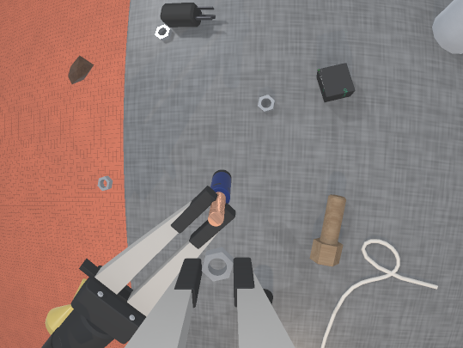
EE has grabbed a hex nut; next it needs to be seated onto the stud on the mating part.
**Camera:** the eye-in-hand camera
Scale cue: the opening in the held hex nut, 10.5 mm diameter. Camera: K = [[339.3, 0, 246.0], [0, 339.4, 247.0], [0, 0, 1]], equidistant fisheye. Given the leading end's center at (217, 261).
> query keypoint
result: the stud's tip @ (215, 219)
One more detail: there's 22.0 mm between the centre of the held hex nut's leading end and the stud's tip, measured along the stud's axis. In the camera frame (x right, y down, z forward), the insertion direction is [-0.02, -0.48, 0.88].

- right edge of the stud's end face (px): (223, 220)
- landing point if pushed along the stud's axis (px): (219, 243)
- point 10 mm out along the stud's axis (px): (214, 226)
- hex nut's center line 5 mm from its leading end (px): (217, 264)

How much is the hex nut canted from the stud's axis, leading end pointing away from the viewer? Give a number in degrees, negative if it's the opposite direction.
9
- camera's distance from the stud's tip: 20.8 cm

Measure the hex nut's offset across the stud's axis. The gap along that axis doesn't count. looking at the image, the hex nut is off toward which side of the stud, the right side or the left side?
the right side

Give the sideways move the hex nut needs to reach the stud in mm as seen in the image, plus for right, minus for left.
-4 mm
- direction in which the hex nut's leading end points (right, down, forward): [-0.04, -0.34, 0.94]

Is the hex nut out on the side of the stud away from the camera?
Yes
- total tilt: 9°
